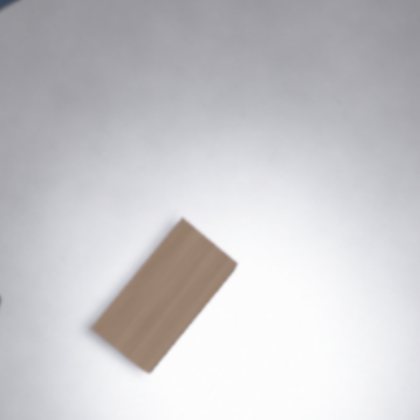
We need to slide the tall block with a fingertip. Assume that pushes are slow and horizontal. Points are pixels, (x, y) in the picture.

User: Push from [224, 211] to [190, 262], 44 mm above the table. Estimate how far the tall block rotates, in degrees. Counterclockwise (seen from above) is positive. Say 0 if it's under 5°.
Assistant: 0
